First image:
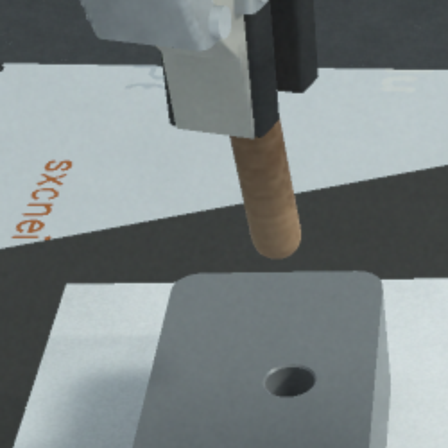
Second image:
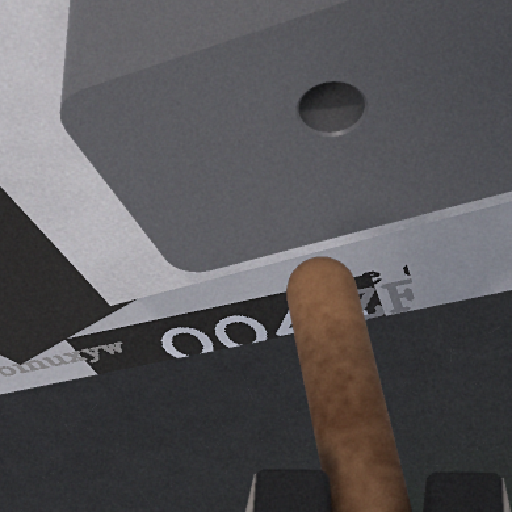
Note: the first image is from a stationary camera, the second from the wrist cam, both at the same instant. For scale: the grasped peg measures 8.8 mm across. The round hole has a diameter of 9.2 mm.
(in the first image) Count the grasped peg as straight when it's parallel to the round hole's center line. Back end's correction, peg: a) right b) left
a
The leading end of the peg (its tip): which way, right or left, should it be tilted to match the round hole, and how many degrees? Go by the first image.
Left, 3°
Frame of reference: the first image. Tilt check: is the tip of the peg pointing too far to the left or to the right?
right
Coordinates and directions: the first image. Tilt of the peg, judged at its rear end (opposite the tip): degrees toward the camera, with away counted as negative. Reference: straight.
6°
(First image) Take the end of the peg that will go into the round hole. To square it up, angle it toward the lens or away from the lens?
Toward the lens
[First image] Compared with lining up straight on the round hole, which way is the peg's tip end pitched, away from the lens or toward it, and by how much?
Away from the lens, 6°
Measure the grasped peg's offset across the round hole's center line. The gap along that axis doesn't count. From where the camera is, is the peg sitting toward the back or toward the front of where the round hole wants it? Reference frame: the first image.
back
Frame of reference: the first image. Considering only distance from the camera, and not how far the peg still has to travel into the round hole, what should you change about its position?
Move it closer to the camera
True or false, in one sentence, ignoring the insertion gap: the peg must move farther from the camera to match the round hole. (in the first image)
False, it must not move farther from the camera.
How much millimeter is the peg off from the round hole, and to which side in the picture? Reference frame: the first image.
1.3 mm to the right
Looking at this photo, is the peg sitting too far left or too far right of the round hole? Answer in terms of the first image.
It's sitting too far right.
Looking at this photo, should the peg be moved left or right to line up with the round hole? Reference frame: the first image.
It should be moved left.
